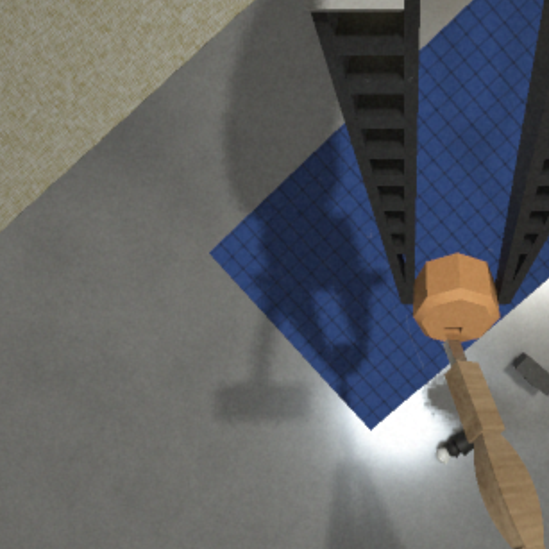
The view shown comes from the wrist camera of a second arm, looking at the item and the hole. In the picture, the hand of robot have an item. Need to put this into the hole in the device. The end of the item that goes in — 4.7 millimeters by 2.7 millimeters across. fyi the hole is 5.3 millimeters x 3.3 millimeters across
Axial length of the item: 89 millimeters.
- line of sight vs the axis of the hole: 53 degrees
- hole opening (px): [453, 330]
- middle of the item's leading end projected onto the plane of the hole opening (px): [450, 331]
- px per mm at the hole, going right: 3.3
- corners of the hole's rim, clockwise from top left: [444, 327], [462, 327], [461, 333], [443, 333]
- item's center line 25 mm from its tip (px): [479, 415]
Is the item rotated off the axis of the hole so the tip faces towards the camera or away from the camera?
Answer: towards
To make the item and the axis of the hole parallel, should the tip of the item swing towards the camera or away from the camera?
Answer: away
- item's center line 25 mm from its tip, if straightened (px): [456, 417]
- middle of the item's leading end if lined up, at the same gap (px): [453, 340]
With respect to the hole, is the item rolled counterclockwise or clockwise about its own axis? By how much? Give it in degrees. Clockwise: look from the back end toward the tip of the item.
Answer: Hard to tell from this view: probably between 37 degrees clockwise and 7 degrees counterclockwise. A closer look or another angle would help.
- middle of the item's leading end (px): [451, 342]
